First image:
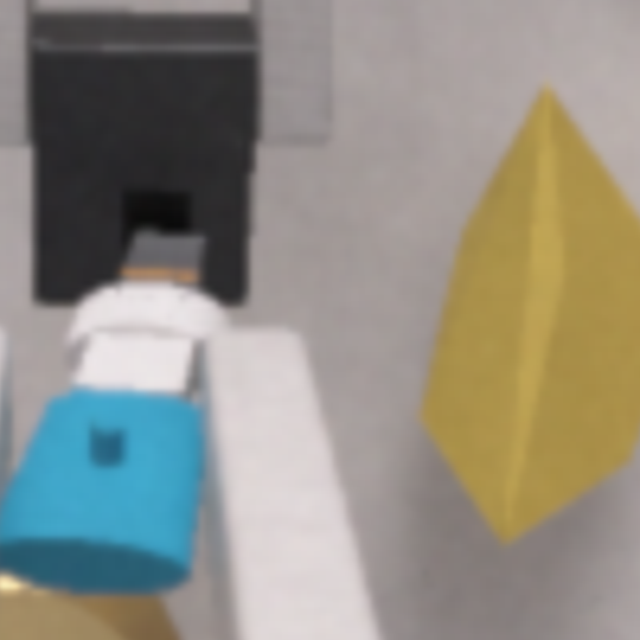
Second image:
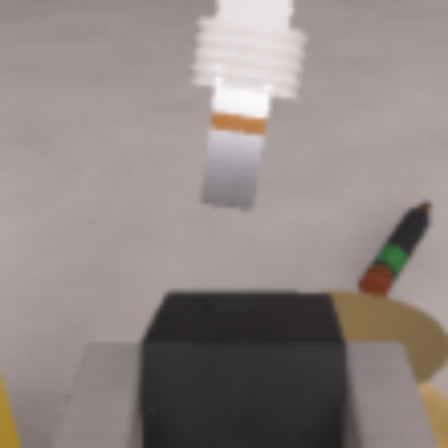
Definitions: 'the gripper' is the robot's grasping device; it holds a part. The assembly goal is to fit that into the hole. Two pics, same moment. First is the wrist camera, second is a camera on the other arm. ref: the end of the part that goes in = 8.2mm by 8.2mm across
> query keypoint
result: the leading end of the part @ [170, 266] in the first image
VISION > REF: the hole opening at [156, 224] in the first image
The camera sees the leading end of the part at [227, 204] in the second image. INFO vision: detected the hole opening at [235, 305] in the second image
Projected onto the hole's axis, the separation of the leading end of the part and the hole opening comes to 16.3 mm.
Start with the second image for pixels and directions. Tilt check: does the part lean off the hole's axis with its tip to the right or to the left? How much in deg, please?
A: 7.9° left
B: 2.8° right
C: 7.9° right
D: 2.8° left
A
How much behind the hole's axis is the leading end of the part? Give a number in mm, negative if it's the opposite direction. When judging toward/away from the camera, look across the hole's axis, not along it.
-0.6
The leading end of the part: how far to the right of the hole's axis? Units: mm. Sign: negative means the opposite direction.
-1.3
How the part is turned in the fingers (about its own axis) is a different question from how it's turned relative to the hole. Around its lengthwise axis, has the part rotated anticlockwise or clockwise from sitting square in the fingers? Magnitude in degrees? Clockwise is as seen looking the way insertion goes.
0.0°
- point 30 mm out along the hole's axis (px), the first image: [162, 316]
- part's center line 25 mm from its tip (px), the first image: [145, 352]
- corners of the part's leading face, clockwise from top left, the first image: [138, 234], [203, 238], [200, 298], [137, 293]
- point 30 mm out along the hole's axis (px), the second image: [236, 115]
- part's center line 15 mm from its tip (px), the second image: [241, 107]
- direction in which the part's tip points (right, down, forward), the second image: [-0.14, 0.96, 0.22]
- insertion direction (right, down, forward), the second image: [0.00, 0.98, 0.22]
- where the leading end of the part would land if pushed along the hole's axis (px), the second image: [227, 305]
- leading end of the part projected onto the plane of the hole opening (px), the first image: [166, 219]
